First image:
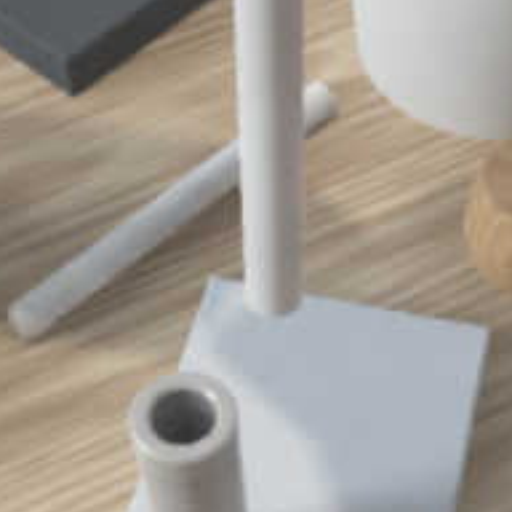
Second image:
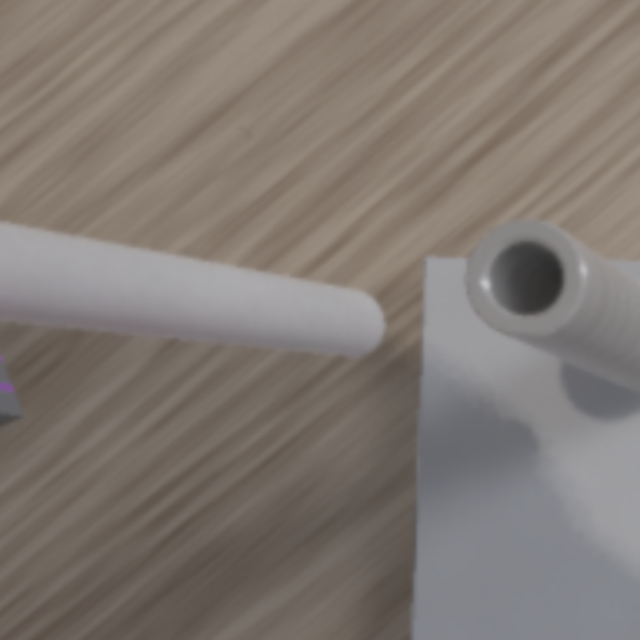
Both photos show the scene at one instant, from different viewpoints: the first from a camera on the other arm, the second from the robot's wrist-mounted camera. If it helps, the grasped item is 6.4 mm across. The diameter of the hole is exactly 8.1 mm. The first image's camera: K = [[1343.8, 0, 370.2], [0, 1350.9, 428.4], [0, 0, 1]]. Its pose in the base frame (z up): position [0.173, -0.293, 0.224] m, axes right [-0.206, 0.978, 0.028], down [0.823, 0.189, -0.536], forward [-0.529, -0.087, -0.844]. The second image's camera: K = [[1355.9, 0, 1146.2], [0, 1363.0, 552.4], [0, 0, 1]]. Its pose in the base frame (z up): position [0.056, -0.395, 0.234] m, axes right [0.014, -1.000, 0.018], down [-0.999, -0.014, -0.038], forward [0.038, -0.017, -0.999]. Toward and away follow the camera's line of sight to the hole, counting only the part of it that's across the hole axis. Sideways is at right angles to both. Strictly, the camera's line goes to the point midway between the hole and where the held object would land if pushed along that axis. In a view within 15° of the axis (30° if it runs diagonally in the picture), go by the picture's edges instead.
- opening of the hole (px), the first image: (183, 414)
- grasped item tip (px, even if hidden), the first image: (274, 302)
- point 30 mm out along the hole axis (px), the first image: (156, 253)
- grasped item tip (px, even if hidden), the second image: (355, 323)
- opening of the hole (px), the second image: (524, 277)
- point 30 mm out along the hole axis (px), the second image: (371, 193)
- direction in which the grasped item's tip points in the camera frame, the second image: [-0.03, -0.09, 1.00]
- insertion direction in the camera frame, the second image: [-0.02, 0.04, 1.00]
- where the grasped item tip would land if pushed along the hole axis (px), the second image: (431, 351)
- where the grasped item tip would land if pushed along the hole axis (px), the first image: (278, 374)

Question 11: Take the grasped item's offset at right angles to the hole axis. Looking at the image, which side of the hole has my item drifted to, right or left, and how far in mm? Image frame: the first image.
Right, 12.0 mm

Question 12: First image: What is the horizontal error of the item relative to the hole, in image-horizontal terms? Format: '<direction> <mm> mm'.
right 12.0 mm

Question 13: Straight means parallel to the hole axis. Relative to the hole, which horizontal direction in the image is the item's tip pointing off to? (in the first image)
Left

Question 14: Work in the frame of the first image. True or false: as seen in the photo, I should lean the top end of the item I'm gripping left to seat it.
True

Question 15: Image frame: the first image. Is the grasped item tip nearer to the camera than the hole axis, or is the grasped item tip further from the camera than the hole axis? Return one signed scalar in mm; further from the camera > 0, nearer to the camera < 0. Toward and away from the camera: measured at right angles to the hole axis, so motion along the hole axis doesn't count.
4.3

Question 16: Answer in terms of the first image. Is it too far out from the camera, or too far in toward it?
Too far out from the camera, 4.3 mm.

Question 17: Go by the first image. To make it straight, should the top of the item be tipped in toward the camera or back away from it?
It should be tipped 6.9 degrees in toward the camera.

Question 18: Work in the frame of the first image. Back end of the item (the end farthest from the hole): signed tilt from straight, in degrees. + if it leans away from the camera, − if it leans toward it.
6.9°
